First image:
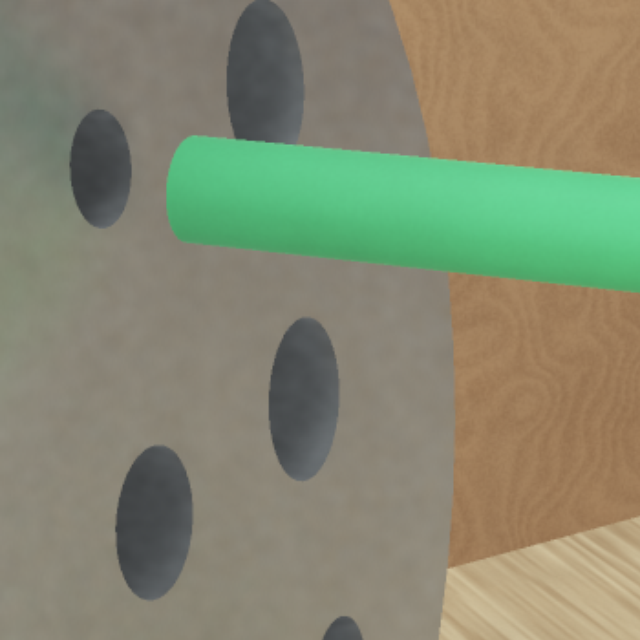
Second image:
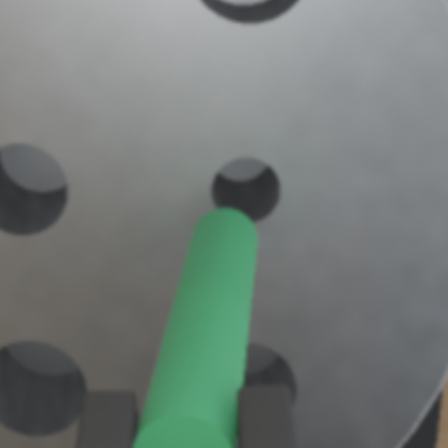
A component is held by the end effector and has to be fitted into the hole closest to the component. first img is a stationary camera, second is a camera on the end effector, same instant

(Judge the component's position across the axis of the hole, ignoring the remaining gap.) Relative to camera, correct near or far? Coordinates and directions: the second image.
Near
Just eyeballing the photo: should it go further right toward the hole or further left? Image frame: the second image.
It should go further right.
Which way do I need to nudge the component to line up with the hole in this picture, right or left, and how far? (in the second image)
Right, 6 mm
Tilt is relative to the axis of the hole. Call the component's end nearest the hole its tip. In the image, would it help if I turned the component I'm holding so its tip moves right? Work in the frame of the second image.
No
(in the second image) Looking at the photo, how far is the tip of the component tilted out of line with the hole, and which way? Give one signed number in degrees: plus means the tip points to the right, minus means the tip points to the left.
5°
